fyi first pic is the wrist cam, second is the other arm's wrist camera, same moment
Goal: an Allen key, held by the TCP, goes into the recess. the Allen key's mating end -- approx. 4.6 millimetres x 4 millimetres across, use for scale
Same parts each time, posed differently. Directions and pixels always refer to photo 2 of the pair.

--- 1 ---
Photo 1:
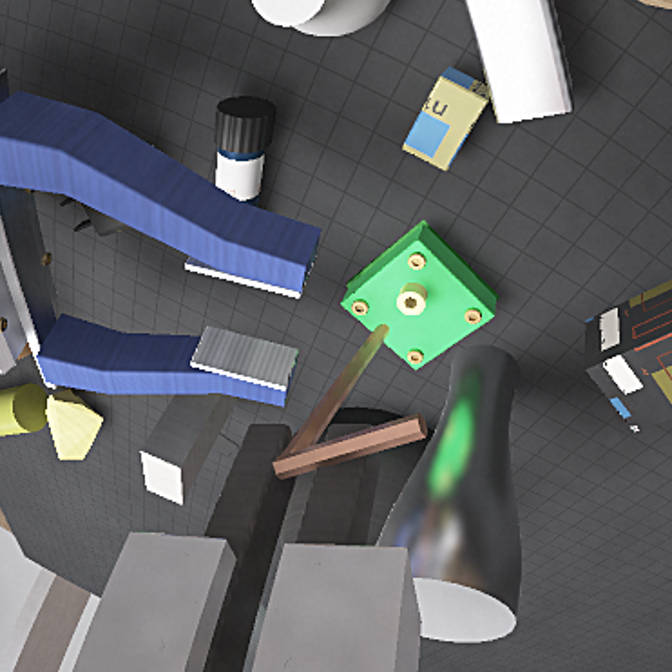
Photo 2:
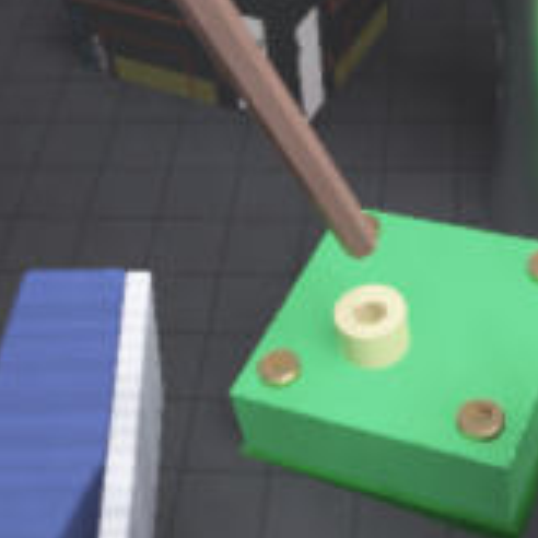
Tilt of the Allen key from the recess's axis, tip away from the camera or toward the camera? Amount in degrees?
away, 6°

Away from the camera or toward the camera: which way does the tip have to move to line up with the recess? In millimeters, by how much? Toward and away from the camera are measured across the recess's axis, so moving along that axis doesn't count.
away, 6 mm
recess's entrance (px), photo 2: (369, 311)
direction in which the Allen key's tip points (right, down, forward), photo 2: [0.42, 0.50, 0.76]
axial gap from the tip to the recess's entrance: 18 mm

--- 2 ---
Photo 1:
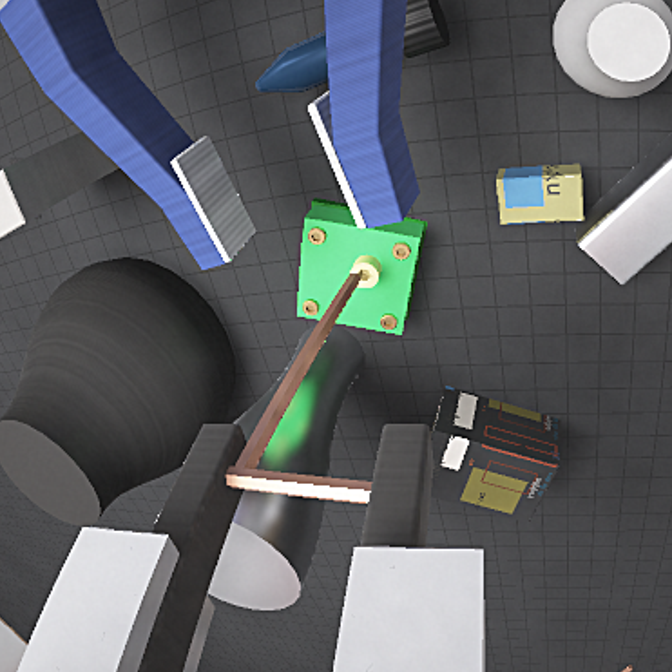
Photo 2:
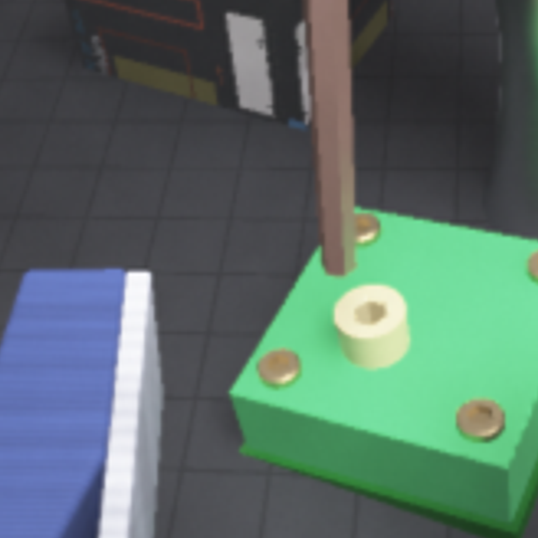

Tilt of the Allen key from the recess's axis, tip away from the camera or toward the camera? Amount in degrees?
away, 1°

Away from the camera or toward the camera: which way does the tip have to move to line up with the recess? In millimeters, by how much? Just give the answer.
away, 7 mm
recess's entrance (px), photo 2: (369, 311)
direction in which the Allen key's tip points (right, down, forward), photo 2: [0.07, 0.65, 0.76]
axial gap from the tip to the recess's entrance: 16 mm
